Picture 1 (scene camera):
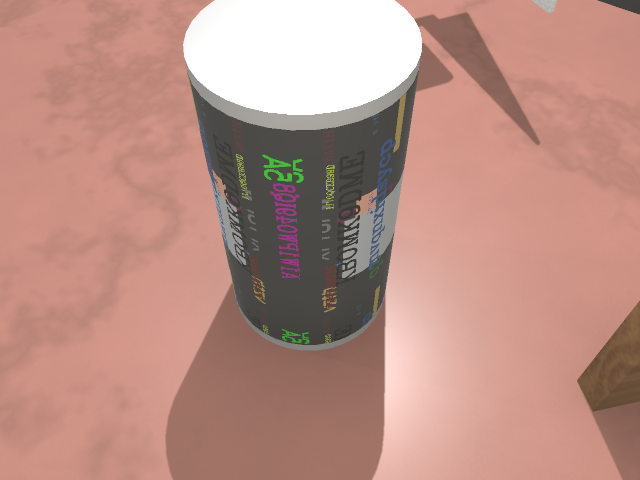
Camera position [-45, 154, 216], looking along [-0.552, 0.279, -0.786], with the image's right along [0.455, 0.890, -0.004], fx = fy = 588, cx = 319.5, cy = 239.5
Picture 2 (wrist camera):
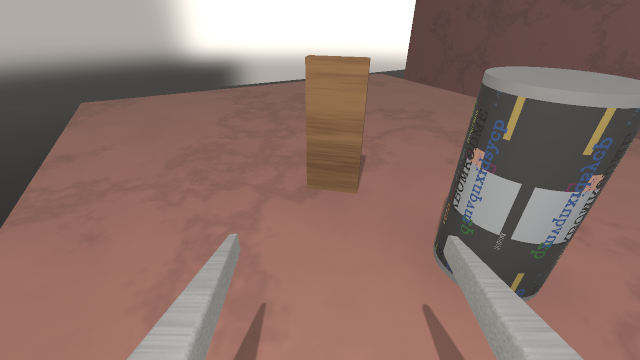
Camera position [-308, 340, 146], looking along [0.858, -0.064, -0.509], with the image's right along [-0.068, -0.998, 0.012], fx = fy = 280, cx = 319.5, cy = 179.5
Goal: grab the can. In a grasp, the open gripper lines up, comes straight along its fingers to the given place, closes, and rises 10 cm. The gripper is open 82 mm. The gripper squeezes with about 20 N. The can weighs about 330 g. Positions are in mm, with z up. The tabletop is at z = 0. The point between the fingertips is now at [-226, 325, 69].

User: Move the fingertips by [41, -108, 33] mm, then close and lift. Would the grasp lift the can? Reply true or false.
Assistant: true

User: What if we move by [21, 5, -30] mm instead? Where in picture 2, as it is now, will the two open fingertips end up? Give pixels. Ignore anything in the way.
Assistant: [244, 257] and [404, 258]

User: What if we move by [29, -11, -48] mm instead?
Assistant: [278, 267] and [421, 268]
